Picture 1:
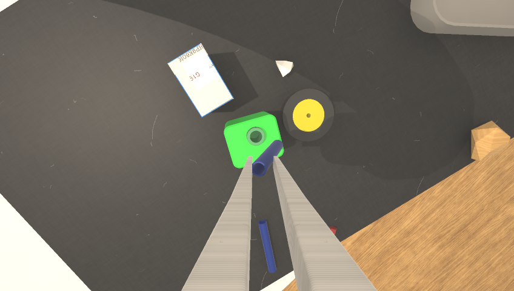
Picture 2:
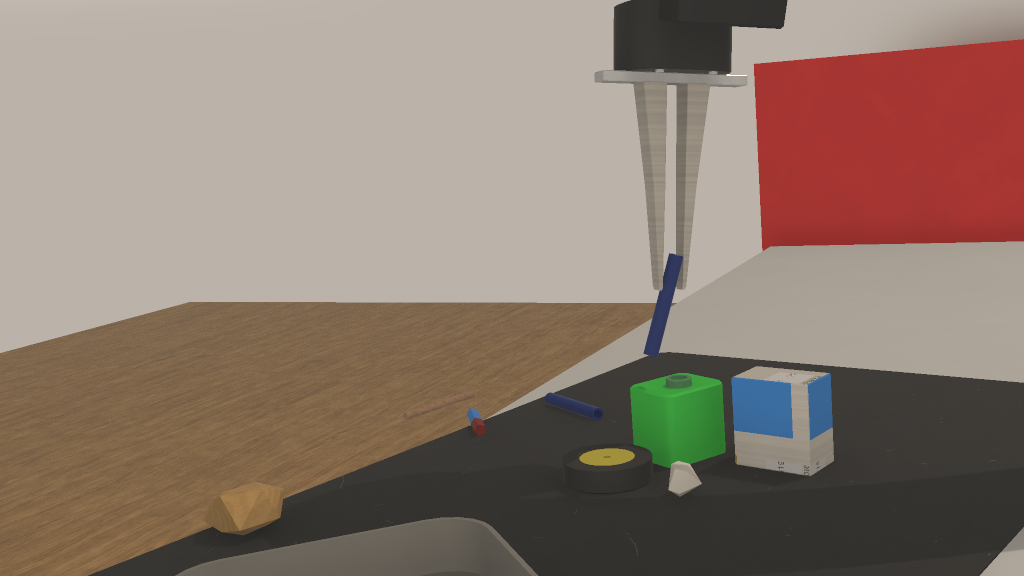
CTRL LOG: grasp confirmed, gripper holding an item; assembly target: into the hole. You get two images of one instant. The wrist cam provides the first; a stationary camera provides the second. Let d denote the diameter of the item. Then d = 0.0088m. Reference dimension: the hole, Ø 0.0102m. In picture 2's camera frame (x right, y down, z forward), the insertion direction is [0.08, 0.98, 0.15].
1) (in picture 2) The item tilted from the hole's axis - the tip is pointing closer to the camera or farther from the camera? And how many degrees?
10 degrees closer
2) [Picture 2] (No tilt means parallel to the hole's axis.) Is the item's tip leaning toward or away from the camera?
It's leaning toward the camera.
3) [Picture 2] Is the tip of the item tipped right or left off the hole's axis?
Left
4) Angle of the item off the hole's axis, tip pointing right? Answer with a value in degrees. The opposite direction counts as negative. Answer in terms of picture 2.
-18
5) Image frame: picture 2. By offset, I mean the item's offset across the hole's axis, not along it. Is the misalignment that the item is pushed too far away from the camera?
No
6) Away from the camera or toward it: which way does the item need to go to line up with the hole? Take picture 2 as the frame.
away
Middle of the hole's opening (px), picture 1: (256, 136)
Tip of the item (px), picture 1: (277, 145)
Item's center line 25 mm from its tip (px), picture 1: (271, 152)
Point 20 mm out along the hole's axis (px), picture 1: (258, 141)
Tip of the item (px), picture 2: (650, 355)
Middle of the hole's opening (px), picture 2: (678, 377)
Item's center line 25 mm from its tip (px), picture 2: (661, 314)
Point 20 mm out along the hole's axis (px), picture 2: (676, 344)
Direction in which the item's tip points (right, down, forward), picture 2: [-0.25, 0.97, 0.02]
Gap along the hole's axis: 15 mm
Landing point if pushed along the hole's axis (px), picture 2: (652, 379)
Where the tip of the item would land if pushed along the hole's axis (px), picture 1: (274, 141)
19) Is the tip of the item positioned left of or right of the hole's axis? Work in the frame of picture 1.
Right
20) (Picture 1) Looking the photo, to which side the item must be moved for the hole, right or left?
Left
